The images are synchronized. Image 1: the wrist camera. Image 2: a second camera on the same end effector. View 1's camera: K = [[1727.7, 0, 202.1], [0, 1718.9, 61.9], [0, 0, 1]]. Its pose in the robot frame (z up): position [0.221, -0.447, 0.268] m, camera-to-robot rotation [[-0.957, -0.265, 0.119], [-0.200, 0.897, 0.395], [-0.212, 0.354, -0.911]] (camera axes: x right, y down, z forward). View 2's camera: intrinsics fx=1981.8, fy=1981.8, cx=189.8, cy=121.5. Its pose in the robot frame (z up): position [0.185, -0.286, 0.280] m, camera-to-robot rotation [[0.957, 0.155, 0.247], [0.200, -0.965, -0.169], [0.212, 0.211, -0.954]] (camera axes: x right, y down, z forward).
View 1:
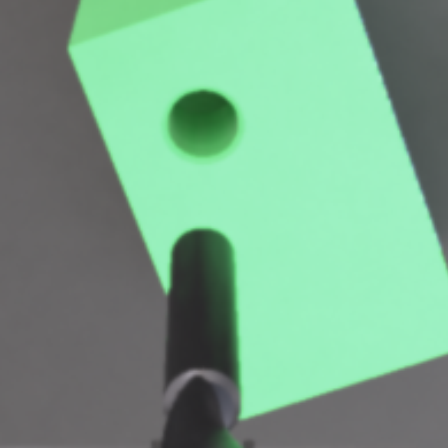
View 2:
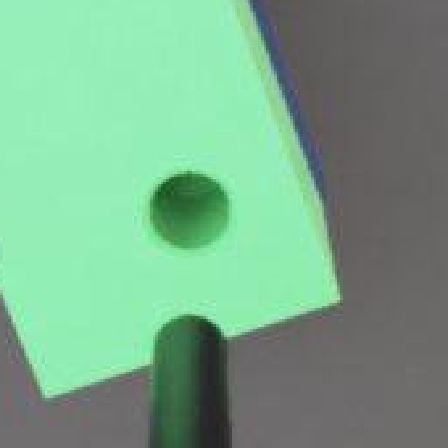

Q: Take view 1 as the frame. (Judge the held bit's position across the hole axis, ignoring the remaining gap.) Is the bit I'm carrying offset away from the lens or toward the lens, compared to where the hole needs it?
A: It's offset away from the lens.
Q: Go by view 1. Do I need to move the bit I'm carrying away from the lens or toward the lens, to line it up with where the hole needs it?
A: I need to move it toward the lens.
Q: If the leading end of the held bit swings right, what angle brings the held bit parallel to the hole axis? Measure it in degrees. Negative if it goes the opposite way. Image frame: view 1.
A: 0
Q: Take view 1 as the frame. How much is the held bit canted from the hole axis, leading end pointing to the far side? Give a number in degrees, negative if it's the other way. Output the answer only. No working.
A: 0
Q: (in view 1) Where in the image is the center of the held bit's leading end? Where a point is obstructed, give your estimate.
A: x=202, y=254
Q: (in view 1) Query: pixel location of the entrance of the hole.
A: x=202, y=125
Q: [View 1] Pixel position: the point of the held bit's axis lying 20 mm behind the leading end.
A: x=202, y=326
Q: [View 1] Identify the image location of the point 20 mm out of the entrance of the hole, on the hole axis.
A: x=203, y=173
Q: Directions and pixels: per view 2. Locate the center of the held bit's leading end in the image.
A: x=190, y=345
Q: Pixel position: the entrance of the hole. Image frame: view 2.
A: x=189, y=213
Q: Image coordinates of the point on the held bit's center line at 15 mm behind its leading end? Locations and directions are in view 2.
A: x=190, y=406
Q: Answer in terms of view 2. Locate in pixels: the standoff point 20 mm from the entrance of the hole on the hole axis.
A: x=189, y=270
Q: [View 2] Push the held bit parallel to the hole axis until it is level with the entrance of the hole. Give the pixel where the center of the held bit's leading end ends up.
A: x=190, y=204
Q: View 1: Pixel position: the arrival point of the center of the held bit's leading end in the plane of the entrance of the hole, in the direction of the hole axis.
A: x=202, y=133
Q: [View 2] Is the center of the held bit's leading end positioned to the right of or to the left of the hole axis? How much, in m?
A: 0.000 m
